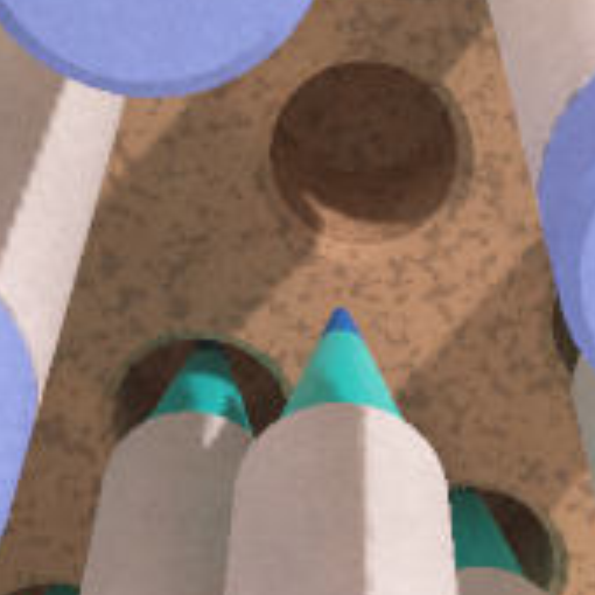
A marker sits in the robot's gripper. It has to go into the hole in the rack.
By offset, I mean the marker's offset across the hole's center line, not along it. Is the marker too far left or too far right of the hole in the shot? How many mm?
Left, 2 mm
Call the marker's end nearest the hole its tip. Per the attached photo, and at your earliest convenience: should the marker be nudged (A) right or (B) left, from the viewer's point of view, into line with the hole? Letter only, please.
A
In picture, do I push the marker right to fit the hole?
Yes
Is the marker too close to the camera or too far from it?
Too far
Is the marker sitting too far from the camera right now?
Yes
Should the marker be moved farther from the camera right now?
No
